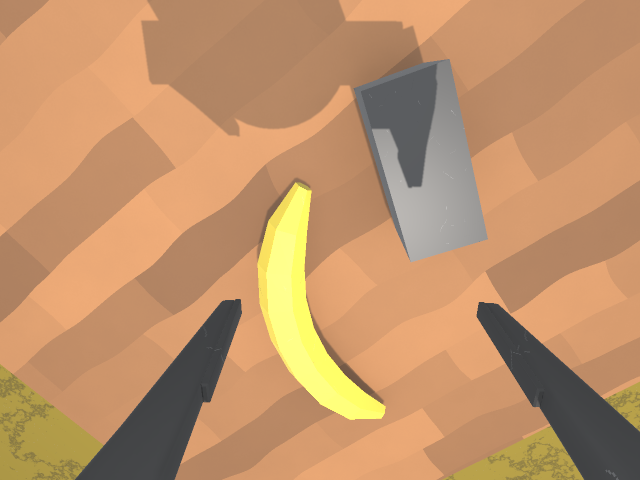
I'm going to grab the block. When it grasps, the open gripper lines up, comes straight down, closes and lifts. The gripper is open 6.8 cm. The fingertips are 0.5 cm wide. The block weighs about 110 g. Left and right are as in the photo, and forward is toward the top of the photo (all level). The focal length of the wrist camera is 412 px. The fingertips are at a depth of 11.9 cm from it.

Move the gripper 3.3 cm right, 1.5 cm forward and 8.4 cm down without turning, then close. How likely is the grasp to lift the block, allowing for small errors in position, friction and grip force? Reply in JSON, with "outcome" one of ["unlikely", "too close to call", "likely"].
{"outcome": "likely"}

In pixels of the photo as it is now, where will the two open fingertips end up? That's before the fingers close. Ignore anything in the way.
(345, 185) and (492, 186)

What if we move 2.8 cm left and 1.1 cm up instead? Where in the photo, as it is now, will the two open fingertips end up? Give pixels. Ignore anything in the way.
(129, 326) and (385, 330)

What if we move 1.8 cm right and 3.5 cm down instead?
(308, 256) and (493, 258)
